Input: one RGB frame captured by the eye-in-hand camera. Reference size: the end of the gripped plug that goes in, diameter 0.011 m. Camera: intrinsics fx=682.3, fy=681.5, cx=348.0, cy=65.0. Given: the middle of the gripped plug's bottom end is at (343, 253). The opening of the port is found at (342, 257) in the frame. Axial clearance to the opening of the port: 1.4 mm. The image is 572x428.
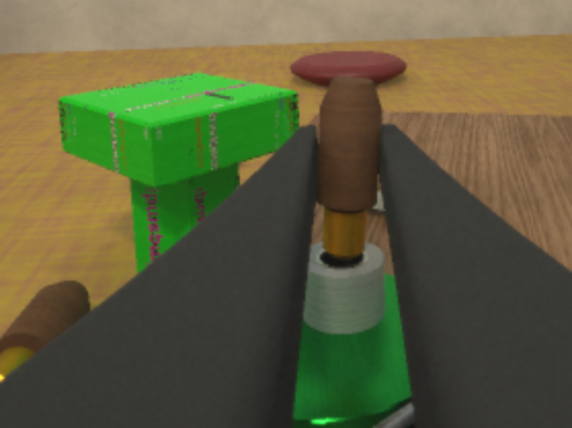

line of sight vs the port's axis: 64.3°
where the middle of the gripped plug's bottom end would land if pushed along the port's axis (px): (343, 258)
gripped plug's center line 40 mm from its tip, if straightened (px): (340, 101)
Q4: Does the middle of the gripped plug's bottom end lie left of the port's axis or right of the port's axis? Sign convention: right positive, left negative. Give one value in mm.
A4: 0.4
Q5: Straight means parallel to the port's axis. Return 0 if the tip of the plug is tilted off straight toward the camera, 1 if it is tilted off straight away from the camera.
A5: 0
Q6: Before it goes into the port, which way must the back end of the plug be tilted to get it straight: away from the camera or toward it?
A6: The back end must be tilted 3.3° toward the camera.
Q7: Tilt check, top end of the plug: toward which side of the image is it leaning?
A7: Right
